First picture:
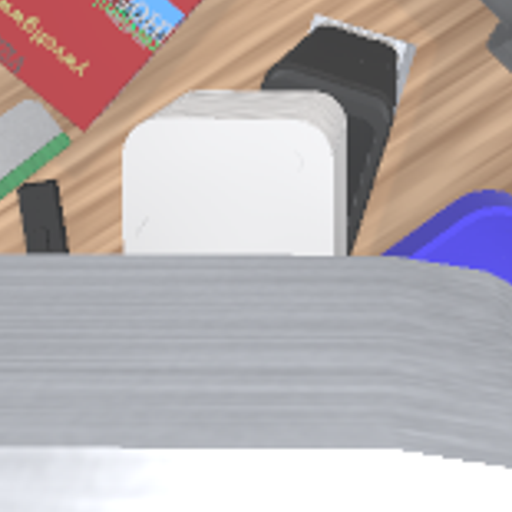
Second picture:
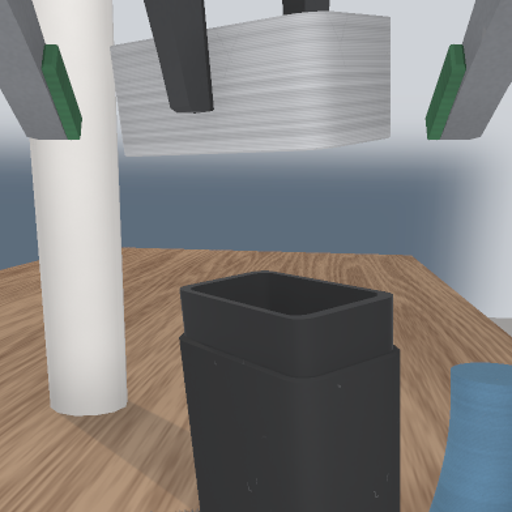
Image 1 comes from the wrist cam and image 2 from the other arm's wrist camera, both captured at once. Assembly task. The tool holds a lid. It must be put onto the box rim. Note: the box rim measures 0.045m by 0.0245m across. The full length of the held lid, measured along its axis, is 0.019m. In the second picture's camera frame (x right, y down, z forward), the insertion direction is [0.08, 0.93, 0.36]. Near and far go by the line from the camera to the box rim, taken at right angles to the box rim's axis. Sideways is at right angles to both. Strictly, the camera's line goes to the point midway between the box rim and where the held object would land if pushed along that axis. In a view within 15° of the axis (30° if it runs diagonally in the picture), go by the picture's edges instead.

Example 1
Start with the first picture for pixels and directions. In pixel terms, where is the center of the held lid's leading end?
(257, 247)
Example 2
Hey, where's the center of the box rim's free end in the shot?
(292, 208)
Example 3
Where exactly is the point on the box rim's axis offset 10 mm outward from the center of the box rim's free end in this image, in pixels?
(284, 226)
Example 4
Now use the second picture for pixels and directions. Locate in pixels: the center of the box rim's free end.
(278, 291)
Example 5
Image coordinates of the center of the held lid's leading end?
(252, 147)
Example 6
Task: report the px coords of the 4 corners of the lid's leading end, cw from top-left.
(114, 157), (205, 145), (400, 136), (320, 150)
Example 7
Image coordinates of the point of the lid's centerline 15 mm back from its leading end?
(246, 59)
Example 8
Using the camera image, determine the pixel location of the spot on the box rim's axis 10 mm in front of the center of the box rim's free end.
(274, 241)
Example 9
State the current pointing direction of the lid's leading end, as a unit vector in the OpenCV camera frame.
[0.08, 0.92, 0.39]
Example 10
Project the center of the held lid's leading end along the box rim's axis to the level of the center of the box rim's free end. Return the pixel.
(263, 291)
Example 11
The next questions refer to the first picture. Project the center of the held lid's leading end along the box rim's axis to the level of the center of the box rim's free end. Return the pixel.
(283, 194)
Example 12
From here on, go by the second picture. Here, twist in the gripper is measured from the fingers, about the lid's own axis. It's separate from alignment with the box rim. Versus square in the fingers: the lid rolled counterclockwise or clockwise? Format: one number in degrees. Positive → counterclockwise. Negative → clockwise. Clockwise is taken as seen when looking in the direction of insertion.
0
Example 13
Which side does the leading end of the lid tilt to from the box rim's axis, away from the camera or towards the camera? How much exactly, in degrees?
away, 2°
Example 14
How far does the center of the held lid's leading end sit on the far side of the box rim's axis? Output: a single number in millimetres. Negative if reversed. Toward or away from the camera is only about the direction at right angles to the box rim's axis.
0.3
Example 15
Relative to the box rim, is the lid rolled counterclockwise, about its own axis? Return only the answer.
yes
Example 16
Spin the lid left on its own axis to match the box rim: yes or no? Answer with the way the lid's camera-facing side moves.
yes
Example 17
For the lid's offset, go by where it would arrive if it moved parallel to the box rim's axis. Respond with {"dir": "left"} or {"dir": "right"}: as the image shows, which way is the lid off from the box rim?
{"dir": "left"}
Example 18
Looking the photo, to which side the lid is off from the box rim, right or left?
Left
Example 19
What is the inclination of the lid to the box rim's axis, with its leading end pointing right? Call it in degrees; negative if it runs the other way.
0
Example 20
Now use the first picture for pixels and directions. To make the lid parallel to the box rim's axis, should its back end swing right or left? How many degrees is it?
right, 1°
